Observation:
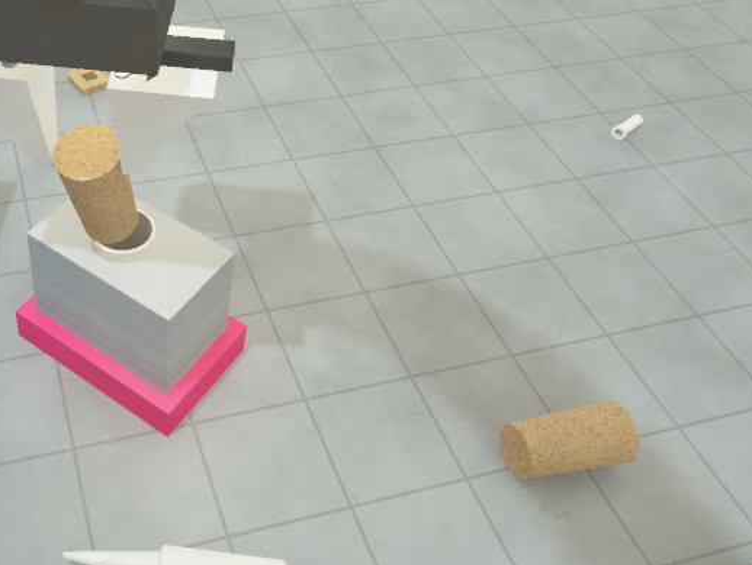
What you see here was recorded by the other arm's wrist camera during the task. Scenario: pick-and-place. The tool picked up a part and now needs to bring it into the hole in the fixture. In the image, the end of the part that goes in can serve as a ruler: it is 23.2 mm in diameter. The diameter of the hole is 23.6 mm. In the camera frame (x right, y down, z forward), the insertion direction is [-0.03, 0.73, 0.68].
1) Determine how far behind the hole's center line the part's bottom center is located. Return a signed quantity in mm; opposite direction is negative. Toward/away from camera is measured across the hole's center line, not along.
0.5

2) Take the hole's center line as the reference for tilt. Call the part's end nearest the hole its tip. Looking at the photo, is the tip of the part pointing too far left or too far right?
It's pointing too far right.

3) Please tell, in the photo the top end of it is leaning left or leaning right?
left

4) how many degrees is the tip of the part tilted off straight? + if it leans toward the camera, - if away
-13°

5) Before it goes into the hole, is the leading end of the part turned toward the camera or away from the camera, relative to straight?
away
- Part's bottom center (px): (110, 220)
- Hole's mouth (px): (122, 228)
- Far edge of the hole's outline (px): (122, 208)
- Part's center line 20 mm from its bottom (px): (101, 191)
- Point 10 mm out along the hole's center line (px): (122, 210)
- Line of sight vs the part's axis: 34°
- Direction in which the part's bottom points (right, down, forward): [0.12, 0.55, 0.83]
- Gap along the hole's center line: 4.4 mm
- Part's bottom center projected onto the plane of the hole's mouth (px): (111, 228)
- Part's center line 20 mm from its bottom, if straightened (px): (109, 182)
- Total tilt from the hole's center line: 16°
